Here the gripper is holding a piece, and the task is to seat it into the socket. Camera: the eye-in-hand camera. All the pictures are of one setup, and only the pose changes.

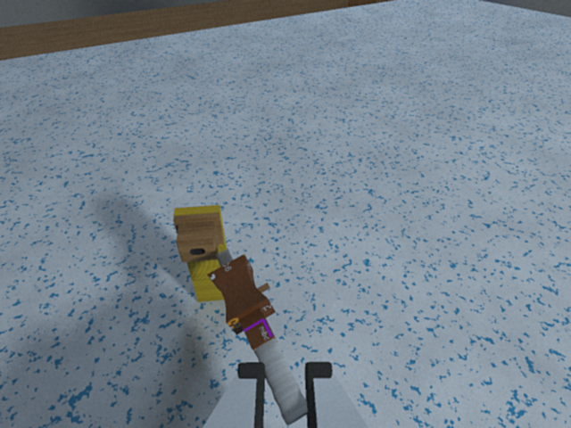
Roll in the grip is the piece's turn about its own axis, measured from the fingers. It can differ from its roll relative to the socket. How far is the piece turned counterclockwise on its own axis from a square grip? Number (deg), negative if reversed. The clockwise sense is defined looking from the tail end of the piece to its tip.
15.1
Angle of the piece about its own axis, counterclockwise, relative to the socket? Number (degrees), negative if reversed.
15.1

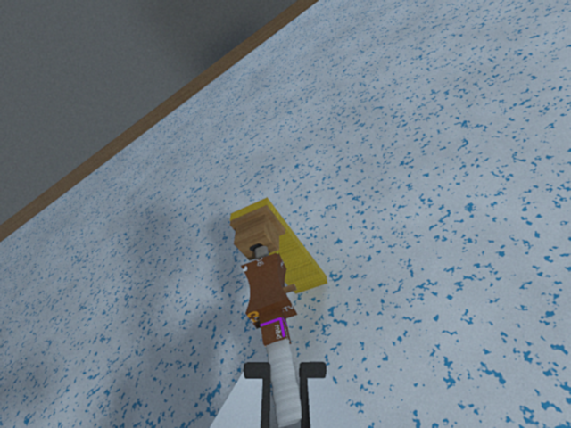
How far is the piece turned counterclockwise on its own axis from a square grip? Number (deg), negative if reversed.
18.0
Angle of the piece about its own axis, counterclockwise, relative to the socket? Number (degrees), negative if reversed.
-11.1

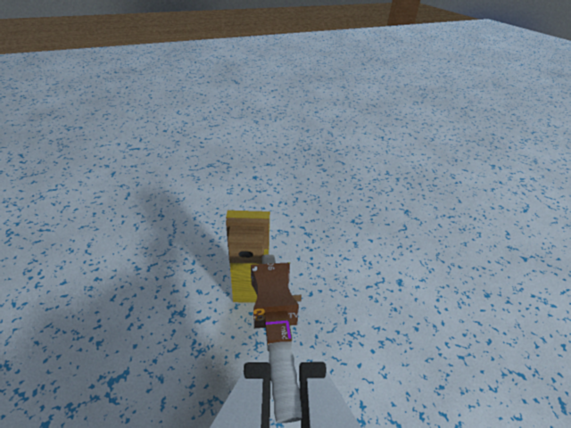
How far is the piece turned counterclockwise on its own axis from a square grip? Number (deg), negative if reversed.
-1.8
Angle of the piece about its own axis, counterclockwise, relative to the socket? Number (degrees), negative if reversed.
0.6

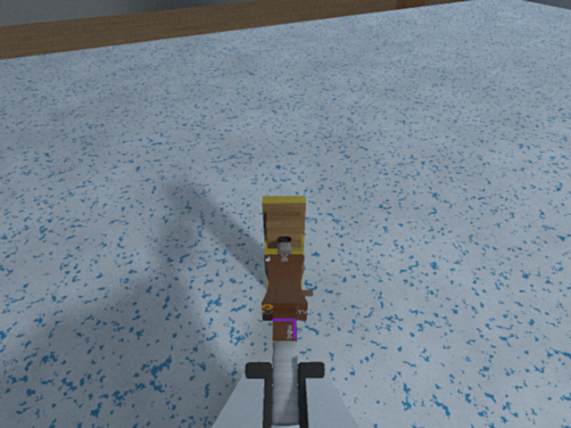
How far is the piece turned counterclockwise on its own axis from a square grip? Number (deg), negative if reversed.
0.0
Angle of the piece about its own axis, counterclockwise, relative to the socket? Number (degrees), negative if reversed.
0.0

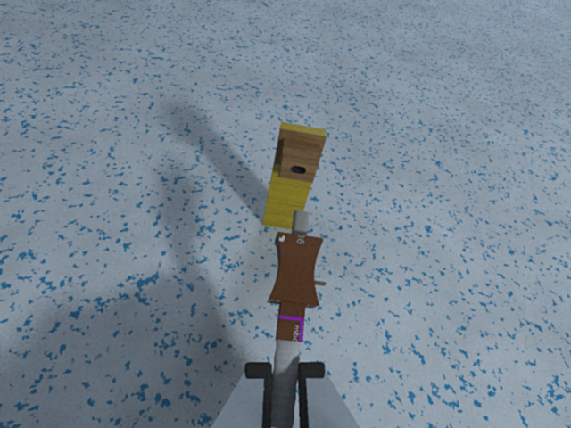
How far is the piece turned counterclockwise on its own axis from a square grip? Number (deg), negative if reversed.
-7.6
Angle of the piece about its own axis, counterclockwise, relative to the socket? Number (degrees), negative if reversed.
0.0

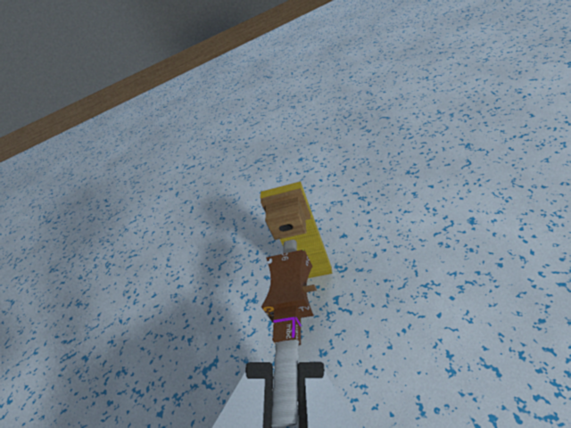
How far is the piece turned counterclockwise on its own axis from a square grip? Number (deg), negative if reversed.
19.9
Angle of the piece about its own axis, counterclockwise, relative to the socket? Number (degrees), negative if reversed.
2.1

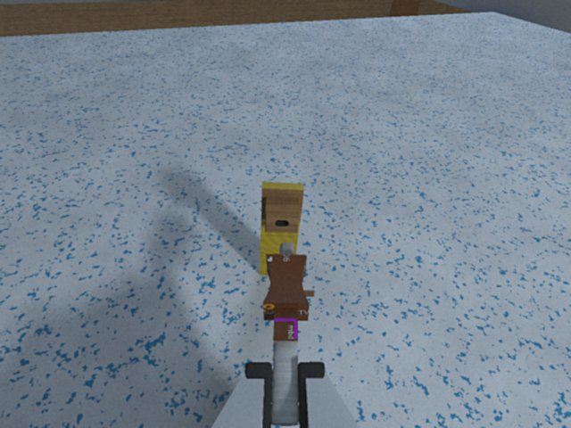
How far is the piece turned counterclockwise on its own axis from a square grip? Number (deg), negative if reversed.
0.0
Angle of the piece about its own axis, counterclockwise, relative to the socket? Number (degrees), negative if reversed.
3.8

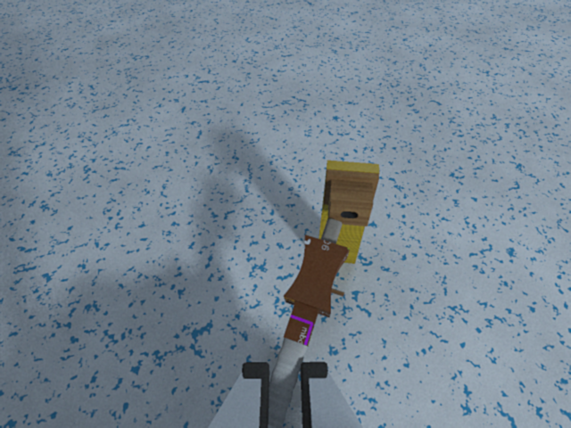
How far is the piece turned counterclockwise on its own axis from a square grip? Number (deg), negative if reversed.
4.5
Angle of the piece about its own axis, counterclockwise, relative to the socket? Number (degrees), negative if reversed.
0.0
